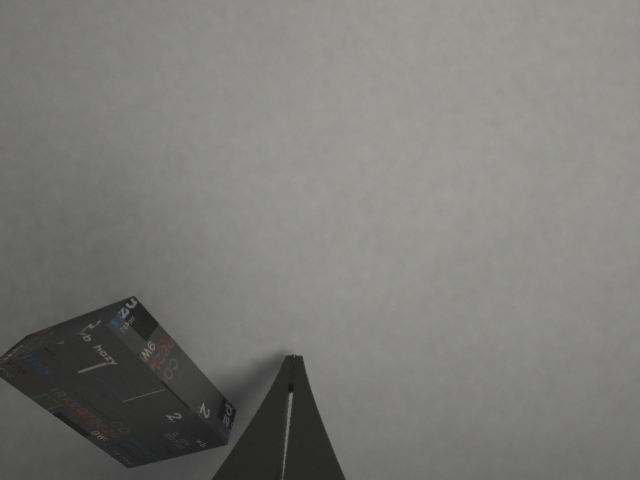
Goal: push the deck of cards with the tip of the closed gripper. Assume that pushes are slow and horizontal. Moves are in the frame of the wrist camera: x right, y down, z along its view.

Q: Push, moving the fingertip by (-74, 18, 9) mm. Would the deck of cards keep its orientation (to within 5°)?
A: Yes

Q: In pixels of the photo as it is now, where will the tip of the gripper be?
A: (148, 387)

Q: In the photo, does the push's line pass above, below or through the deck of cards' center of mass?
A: Through it

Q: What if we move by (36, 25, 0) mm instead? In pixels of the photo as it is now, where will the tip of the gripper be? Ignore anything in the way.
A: (372, 412)

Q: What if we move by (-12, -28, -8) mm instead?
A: (266, 301)

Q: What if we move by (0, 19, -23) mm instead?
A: (289, 432)
